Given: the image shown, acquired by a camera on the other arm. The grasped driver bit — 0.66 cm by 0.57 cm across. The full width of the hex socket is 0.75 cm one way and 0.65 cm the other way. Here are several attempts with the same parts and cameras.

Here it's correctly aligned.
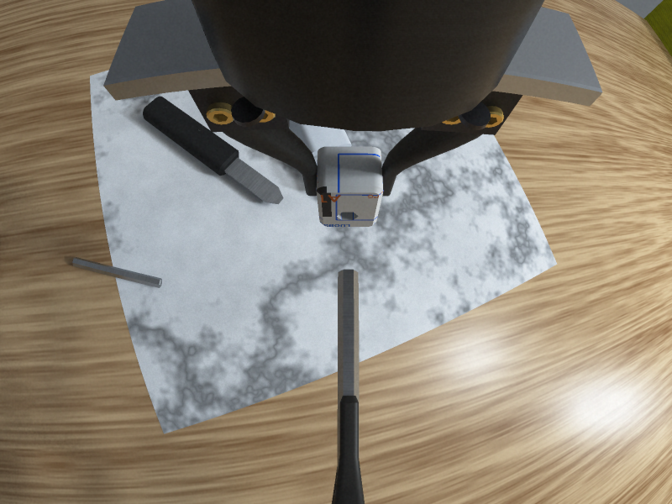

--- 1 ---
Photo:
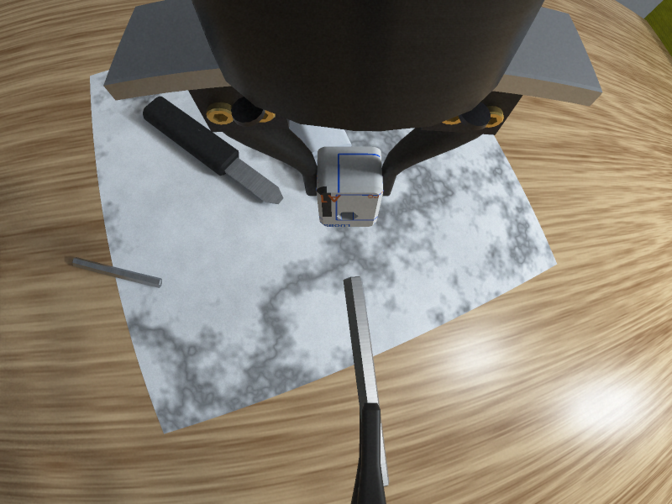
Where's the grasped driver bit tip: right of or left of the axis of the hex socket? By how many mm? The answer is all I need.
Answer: Right, 1 mm
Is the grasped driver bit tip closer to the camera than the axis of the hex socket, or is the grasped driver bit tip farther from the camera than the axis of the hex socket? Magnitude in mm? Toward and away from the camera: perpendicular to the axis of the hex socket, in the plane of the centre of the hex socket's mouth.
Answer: 0 mm
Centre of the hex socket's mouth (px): [347, 216]

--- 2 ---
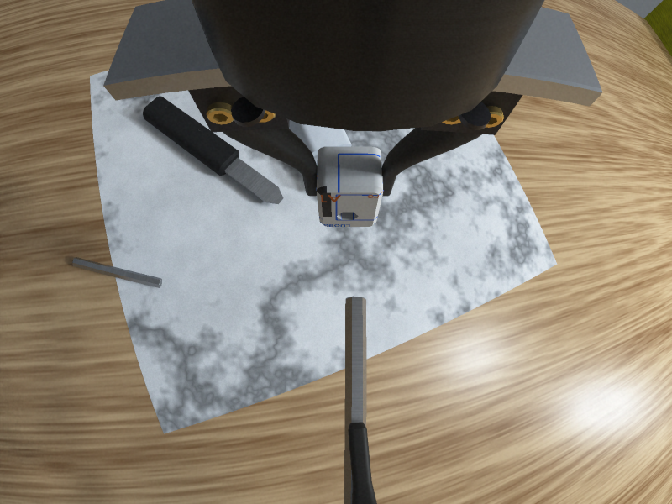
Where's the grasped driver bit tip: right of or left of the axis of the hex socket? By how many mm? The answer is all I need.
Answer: Right, 2 mm
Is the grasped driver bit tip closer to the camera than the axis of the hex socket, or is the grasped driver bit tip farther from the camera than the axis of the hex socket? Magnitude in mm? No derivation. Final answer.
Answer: 0 mm
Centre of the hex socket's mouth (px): [347, 216]

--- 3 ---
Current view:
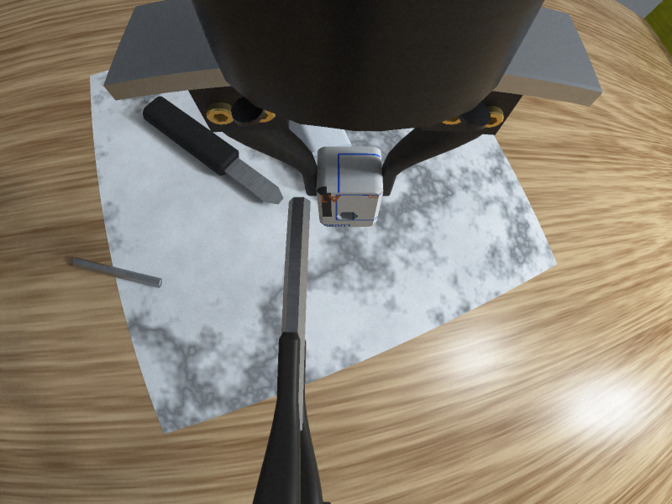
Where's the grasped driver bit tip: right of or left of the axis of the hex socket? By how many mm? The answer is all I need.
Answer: Left, 15 mm
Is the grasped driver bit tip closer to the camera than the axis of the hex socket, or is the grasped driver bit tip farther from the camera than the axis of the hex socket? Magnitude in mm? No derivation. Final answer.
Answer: Closer, 16 mm
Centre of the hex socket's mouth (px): [347, 216]

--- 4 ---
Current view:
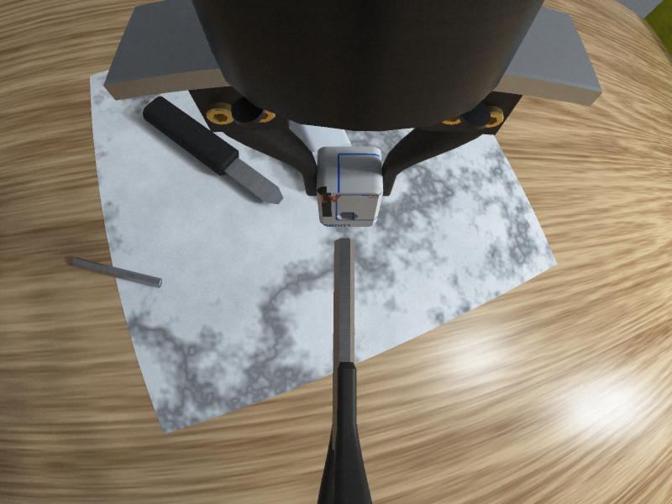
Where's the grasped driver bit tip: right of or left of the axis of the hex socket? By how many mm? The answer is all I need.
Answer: Left, 1 mm
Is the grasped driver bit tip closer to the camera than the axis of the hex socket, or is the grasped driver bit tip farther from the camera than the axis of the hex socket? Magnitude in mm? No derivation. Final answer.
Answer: Closer, 2 mm
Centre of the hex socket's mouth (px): [347, 216]

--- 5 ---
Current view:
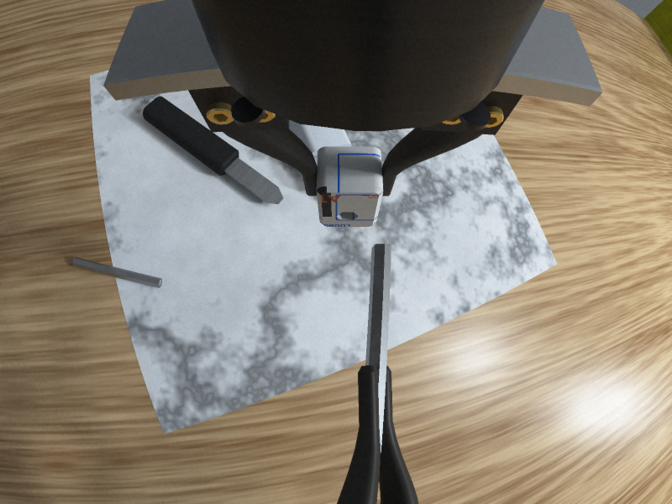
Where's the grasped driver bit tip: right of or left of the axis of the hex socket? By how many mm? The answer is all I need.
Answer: Right, 11 mm
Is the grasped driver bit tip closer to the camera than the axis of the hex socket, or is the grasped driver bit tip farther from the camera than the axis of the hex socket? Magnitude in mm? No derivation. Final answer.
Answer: Farther, 2 mm
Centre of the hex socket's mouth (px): [347, 216]

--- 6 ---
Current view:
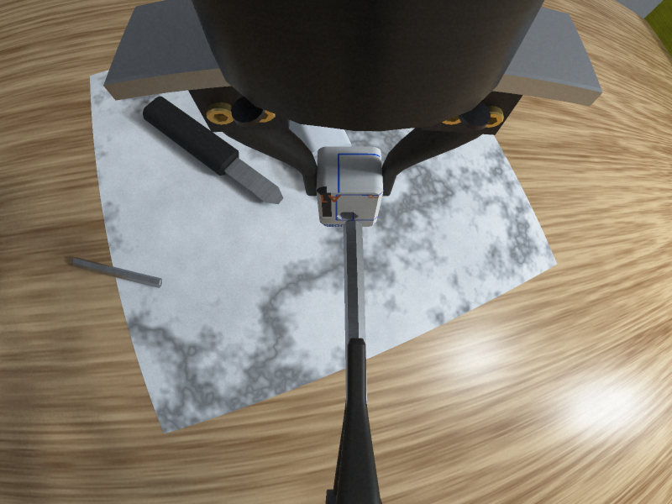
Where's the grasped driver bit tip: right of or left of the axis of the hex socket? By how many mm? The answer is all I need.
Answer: Right, 2 mm
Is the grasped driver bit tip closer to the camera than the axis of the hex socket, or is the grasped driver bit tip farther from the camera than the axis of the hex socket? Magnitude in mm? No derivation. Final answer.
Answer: Farther, 1 mm
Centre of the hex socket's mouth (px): [347, 216]

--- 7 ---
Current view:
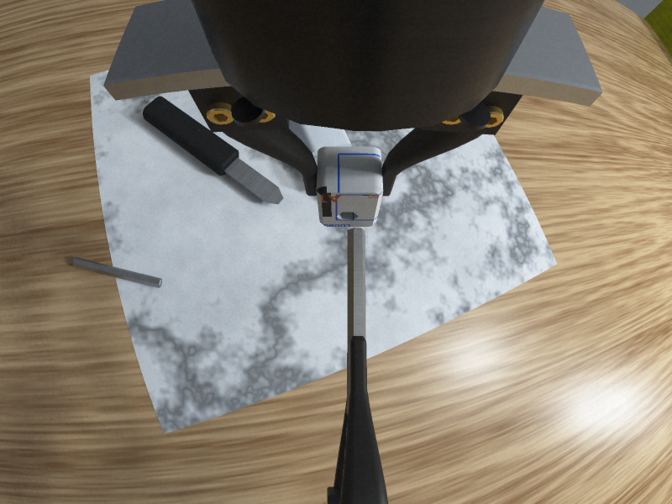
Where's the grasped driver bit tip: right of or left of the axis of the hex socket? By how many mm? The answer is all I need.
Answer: Right, 3 mm
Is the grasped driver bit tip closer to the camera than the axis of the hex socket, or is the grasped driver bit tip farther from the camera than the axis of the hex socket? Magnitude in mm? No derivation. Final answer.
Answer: Farther, 10 mm
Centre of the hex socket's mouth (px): [347, 216]
